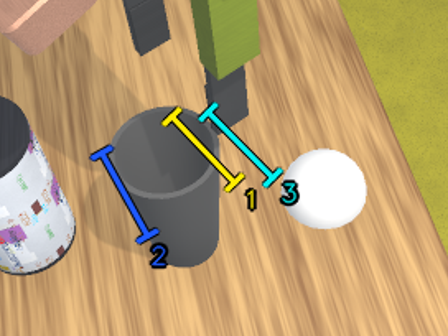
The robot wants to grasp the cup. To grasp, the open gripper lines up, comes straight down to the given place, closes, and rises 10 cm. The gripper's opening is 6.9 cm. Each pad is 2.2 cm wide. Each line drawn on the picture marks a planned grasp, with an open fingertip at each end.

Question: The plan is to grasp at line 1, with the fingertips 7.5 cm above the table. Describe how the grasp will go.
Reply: A finger hits the cup on the way in.
